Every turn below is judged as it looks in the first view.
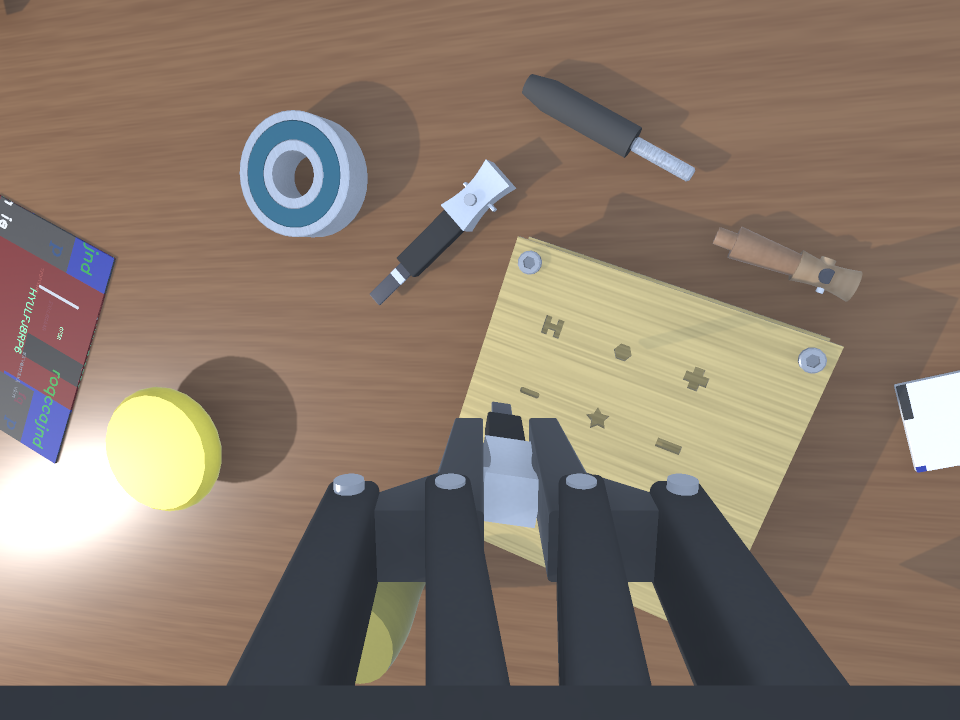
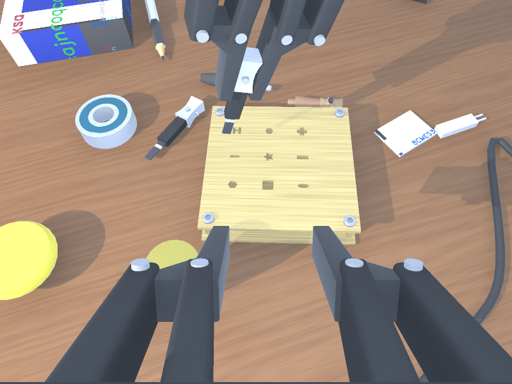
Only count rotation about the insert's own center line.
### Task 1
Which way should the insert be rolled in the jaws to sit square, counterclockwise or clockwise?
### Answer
Counterclockwise
